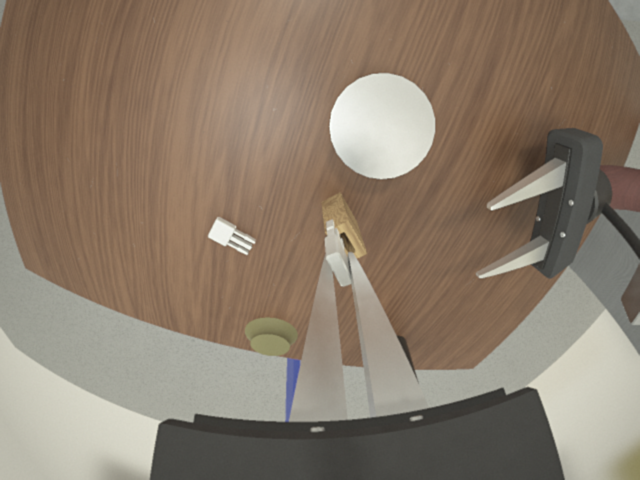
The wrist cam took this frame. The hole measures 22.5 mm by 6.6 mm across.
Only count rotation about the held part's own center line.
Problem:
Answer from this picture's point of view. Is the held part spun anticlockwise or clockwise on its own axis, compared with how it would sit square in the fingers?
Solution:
anticlockwise
